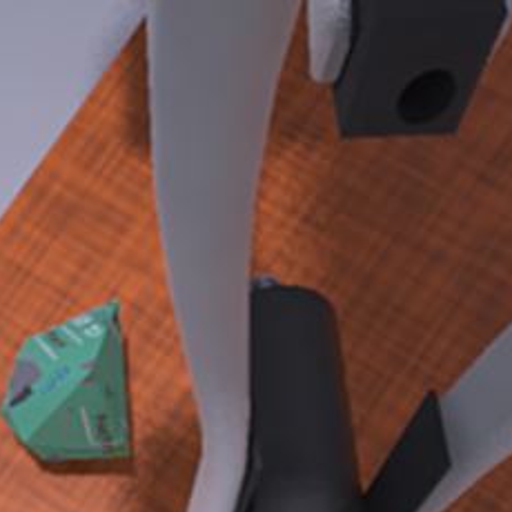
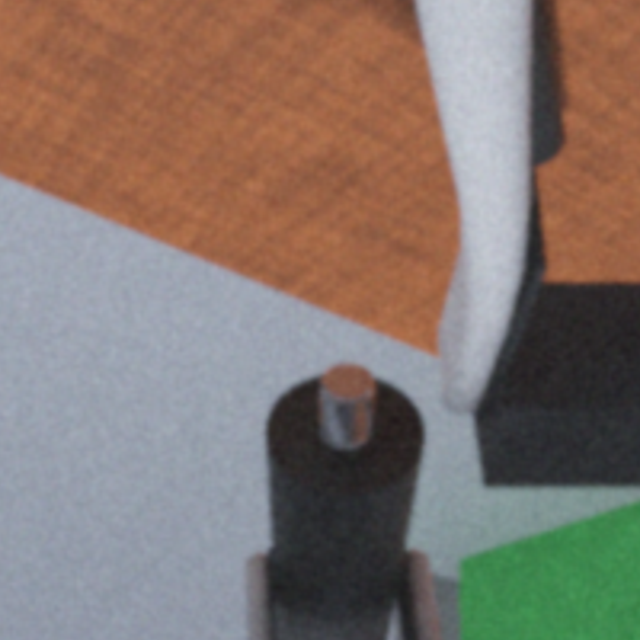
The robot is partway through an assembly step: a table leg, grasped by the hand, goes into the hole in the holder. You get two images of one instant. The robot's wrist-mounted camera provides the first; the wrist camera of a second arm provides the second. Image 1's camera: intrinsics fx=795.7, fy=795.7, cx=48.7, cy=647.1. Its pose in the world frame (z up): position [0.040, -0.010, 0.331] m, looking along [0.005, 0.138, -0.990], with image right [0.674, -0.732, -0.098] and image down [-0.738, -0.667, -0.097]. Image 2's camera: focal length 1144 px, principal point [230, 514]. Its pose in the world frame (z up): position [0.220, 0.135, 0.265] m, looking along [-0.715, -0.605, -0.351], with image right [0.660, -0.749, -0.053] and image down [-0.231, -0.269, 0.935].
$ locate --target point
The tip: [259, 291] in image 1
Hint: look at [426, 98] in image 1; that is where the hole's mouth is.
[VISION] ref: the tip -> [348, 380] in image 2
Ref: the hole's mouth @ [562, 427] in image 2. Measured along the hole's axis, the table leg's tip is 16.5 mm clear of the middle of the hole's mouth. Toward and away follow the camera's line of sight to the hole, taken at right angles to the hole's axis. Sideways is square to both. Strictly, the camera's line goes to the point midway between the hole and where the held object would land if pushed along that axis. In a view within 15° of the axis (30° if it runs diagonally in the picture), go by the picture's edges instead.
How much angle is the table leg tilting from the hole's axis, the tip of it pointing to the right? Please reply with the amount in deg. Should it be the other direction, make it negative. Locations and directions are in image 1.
-1
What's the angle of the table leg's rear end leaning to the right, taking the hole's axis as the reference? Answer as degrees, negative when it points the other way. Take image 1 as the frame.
1
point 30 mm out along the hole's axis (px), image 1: [458, 232]
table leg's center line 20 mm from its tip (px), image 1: [271, 377]
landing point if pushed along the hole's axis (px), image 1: [252, 225]
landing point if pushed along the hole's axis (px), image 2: [355, 295]
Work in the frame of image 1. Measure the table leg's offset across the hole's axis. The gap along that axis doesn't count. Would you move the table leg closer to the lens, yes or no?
Yes
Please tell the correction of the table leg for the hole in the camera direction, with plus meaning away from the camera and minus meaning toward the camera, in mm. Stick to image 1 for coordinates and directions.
-12.4 mm
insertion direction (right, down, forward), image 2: [-0.02, -0.60, -0.80]
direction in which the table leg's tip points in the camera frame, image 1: [-0.01, -0.93, 0.37]
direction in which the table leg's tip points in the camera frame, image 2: [-0.04, -0.60, -0.80]
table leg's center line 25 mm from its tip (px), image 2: [341, 485]
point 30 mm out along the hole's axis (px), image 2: [517, 565]
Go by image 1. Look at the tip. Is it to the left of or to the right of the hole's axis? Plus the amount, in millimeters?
31.2 mm left
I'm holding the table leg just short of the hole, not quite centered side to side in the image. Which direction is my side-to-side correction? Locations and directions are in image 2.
Rightward.
